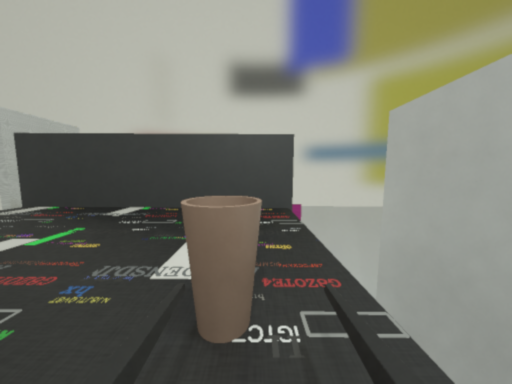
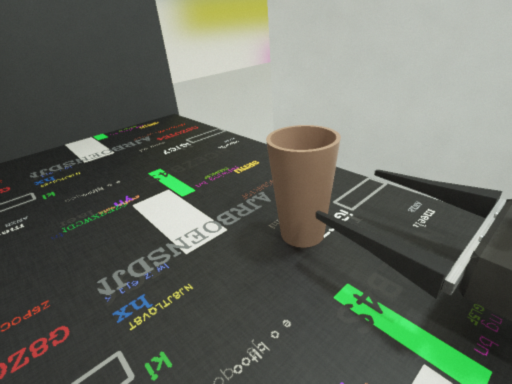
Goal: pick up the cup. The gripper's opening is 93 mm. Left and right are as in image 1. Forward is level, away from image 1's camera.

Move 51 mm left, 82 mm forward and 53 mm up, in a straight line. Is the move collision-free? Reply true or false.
false

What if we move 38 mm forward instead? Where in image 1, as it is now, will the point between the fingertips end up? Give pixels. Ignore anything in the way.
(254, 260)

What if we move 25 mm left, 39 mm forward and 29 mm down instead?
(226, 291)

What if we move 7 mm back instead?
(254, 294)

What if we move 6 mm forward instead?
(254, 281)

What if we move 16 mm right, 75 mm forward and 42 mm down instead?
(269, 281)

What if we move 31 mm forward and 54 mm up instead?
(255, 200)

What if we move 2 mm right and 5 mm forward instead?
(258, 282)
